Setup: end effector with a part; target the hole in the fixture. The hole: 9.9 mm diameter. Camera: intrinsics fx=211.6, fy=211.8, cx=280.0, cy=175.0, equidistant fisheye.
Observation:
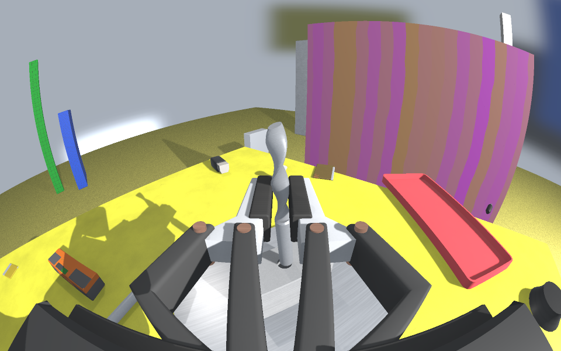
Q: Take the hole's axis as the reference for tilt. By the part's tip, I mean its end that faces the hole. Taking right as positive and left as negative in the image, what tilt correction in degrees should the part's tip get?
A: -3°
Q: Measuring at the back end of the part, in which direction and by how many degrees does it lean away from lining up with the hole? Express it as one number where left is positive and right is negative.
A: +3°
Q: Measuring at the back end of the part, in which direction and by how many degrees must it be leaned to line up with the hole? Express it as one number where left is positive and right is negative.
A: -3°
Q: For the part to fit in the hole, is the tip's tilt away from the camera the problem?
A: Yes
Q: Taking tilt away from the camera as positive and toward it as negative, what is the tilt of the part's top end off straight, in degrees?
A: -8°
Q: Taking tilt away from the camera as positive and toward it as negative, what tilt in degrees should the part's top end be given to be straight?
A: +8°
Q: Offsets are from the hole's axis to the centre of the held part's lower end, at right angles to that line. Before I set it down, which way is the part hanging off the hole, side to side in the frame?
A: Right
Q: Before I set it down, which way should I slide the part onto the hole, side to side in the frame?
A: Left
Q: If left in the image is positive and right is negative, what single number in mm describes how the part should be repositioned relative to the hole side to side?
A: +1.2 mm
